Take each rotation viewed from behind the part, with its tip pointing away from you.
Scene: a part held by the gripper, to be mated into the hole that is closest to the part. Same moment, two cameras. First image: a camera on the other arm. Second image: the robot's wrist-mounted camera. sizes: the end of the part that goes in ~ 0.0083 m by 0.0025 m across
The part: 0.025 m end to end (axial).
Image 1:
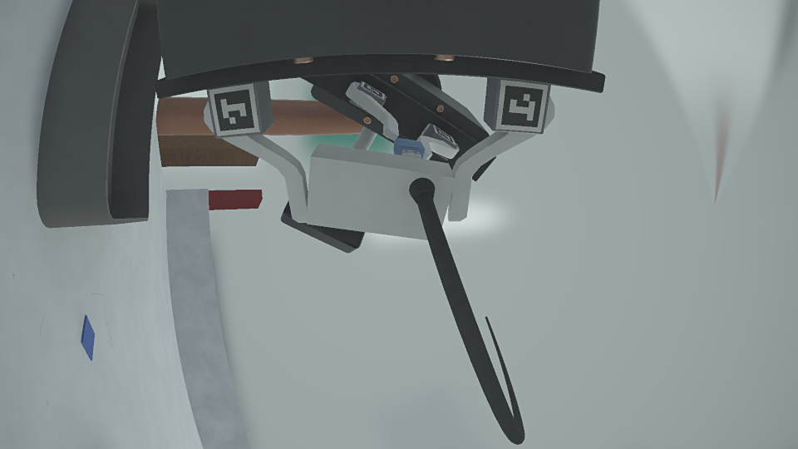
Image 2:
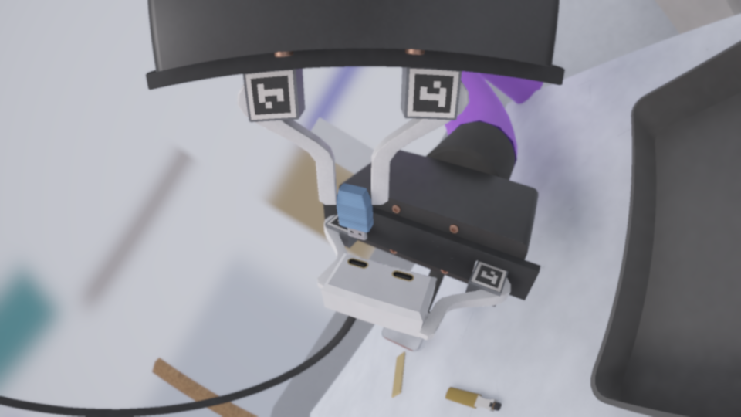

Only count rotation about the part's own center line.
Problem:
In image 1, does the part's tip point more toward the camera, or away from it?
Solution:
Toward

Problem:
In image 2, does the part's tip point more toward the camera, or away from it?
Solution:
Away

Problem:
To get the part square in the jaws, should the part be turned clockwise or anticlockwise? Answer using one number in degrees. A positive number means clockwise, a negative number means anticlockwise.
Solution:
-24

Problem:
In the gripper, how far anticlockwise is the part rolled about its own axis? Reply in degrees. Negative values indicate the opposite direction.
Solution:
-24
